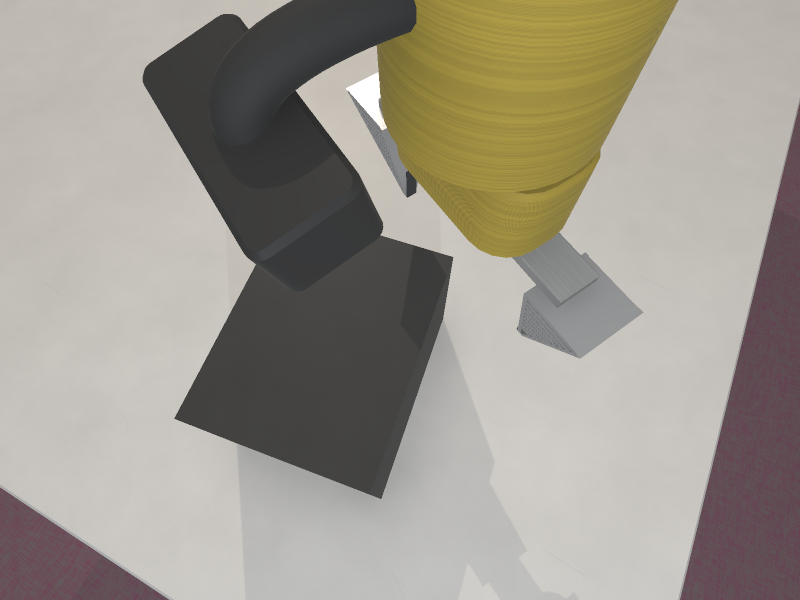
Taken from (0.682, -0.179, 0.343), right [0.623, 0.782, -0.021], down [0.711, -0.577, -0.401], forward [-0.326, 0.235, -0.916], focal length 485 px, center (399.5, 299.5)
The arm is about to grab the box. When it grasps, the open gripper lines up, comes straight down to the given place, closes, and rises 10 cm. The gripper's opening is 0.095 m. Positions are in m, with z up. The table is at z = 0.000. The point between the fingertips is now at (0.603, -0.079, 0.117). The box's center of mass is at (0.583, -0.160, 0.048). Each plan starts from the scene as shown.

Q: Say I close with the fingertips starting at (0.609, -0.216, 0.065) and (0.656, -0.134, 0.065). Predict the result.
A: A finger hits the box on the way in.

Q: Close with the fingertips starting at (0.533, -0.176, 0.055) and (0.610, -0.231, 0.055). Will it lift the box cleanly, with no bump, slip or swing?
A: No

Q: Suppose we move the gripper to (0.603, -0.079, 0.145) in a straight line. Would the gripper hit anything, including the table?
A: No

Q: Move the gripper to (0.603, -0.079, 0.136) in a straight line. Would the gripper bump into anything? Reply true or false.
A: false

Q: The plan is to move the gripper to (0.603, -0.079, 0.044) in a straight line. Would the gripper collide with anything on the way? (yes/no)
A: no
